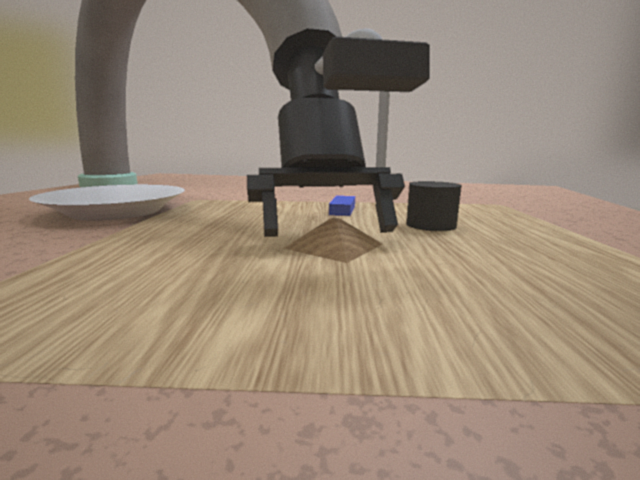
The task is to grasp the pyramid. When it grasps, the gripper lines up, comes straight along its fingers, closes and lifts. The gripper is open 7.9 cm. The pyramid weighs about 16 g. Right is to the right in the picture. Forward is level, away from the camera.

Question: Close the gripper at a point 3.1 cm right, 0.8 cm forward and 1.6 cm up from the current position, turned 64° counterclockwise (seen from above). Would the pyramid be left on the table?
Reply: Yes
